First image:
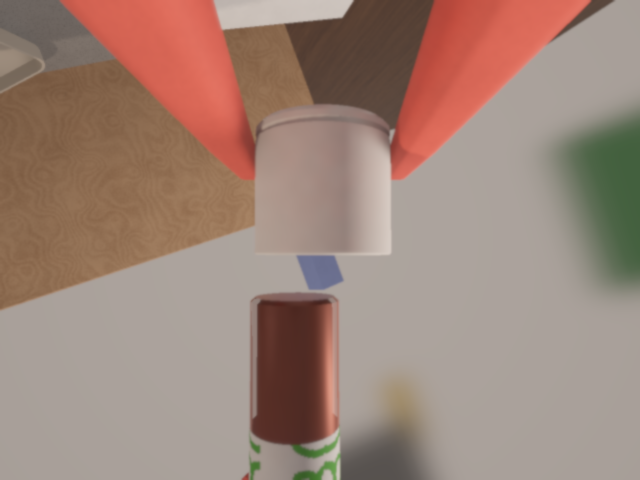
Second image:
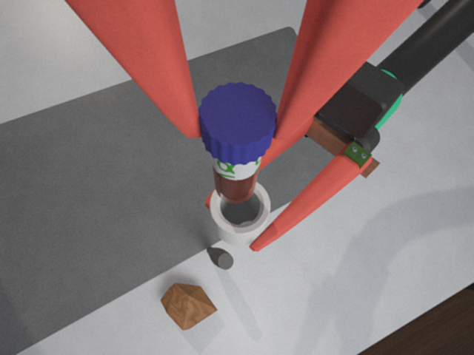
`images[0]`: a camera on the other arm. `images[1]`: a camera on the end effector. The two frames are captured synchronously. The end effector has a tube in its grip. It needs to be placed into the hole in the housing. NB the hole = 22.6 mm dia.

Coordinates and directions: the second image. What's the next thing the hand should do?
Move the tube 3.2 mm right and 6.6 mm closer to the camera. Then slide it straight in.
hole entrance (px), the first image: x=322, y=254
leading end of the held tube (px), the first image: x=294, y=296
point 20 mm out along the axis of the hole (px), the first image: x=322, y=335
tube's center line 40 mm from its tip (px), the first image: x=294, y=466
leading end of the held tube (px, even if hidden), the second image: x=235, y=185
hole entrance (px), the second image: x=240, y=204
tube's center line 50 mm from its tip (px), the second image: x=237, y=130
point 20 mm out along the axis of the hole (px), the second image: x=241, y=190
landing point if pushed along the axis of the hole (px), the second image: x=235, y=192
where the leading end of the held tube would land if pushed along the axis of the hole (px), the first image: x=295, y=254
